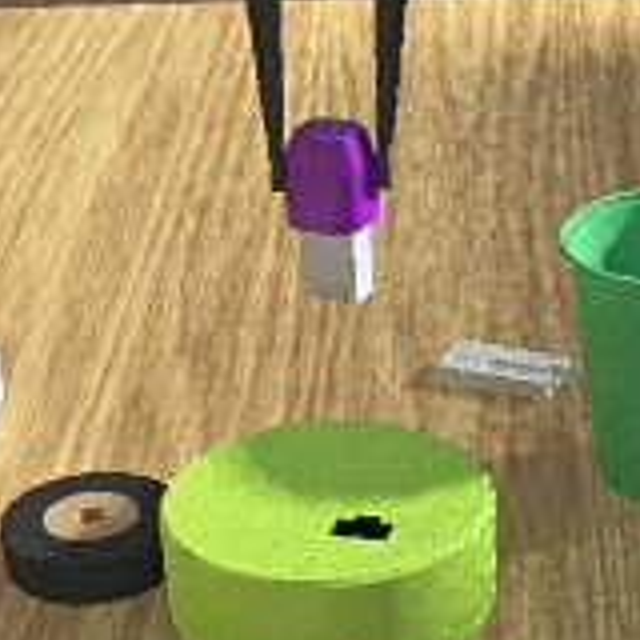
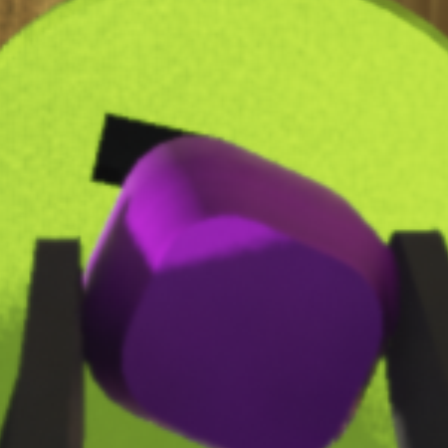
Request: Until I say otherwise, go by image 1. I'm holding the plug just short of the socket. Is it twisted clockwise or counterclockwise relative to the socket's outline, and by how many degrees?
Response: Clockwise, 12 degrees.
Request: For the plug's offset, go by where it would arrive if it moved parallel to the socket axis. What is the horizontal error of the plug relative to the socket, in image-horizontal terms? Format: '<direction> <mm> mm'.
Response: left 1.8 mm
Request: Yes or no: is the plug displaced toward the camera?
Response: Yes
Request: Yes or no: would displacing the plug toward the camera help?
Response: No
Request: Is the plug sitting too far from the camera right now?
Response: No
